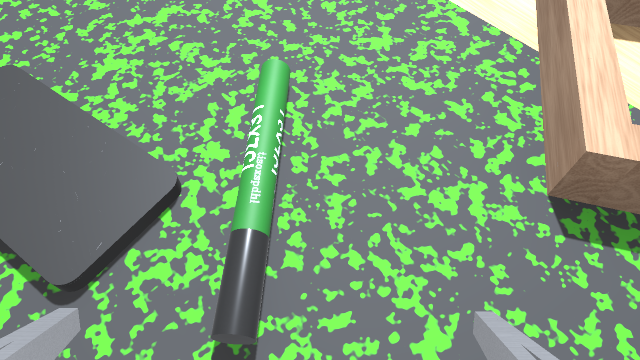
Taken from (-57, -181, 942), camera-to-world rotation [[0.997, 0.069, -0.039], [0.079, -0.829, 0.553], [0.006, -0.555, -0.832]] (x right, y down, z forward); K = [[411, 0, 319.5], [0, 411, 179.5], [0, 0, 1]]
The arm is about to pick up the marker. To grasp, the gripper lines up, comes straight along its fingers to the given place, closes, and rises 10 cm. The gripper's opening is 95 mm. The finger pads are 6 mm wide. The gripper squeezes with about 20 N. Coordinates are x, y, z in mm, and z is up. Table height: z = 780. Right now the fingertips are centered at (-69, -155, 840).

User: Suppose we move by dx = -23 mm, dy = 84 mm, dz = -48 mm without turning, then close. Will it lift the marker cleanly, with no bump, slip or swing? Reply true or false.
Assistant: true

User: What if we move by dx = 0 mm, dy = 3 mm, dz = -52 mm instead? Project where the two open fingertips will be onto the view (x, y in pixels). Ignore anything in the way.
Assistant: (154, 351) and (425, 353)

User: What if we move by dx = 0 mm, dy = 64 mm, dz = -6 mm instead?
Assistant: (163, 130) and (444, 132)

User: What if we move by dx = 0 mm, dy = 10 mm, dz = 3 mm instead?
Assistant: (90, 273) and (472, 276)
